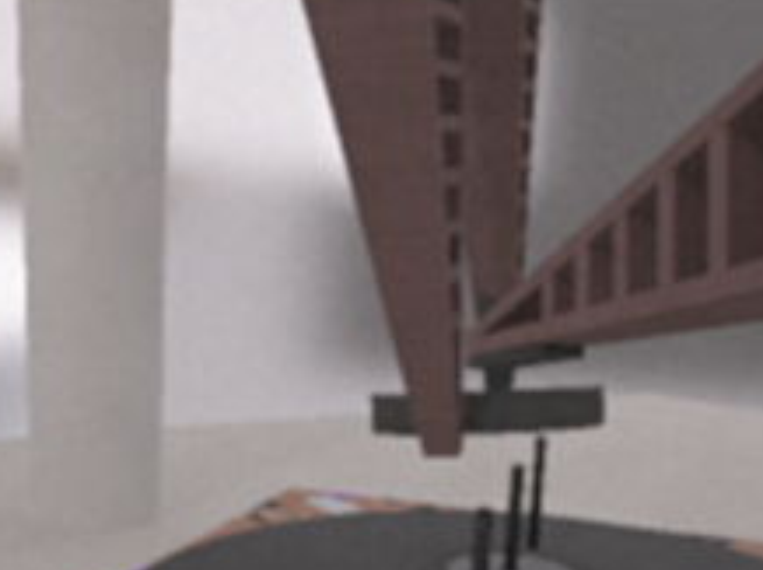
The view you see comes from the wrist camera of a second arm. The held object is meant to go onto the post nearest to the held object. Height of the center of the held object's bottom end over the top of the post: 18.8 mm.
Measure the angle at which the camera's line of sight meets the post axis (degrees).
76°
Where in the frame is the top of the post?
(484, 506)
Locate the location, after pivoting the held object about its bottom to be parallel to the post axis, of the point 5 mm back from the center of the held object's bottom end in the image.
(489, 408)
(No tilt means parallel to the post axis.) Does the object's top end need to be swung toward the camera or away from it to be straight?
The top end needs to be swung toward the camera.
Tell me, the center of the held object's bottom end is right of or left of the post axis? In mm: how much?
Left, 0.5 mm
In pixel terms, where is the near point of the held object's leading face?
(485, 435)
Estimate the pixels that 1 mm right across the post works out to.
4.3
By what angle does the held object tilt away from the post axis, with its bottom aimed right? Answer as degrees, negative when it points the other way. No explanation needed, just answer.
6
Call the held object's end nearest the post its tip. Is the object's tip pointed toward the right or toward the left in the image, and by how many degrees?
Toward the right, 6°
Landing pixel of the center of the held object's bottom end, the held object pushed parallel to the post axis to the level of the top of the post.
(482, 509)
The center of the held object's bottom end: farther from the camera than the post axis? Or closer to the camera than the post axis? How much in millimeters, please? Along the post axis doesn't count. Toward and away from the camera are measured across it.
Can't tell exactly from this view: somewhere between 11.0 mm closer and 4.0 mm farther. I'd look again from closer, or from another side.
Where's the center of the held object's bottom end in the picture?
(487, 429)
